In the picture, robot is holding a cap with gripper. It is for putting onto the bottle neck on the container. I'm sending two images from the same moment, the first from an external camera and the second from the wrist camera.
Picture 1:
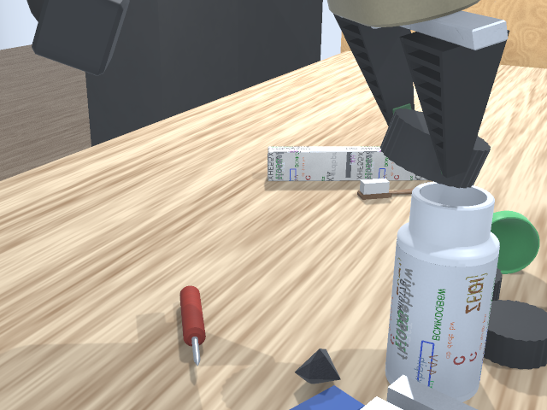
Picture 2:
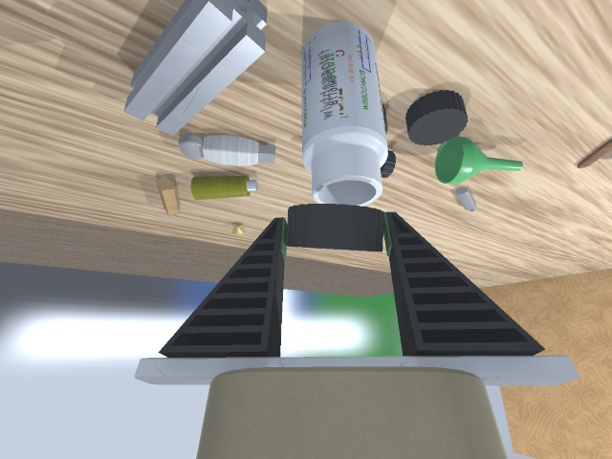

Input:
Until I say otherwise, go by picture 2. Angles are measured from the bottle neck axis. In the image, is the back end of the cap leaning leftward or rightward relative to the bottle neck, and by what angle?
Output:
Leftward, 6°

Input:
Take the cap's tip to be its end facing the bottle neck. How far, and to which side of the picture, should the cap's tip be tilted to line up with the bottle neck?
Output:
6° to the left

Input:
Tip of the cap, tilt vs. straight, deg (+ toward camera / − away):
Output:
16°

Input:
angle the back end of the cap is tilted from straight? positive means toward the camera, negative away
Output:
-16°

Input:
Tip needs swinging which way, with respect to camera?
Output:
Away from the camera.

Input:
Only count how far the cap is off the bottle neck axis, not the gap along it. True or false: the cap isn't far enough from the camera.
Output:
True

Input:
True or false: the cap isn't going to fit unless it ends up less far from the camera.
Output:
False

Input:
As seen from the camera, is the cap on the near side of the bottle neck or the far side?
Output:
near

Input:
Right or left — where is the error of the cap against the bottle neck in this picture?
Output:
Left

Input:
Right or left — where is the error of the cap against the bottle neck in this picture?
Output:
Left
